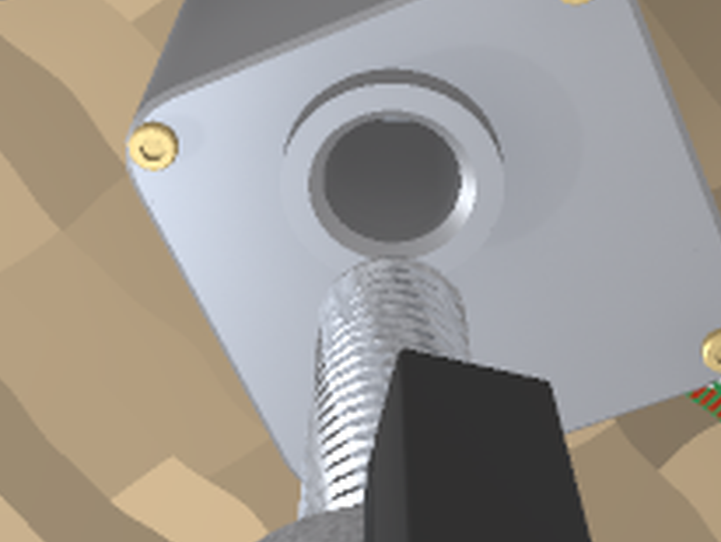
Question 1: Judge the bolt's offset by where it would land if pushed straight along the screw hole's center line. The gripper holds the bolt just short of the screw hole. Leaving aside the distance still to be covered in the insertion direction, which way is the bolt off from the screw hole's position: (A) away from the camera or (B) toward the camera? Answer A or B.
A

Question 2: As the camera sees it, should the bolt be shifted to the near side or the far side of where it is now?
the near side

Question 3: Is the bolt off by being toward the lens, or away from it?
Away from the lens, 3.2 mm.
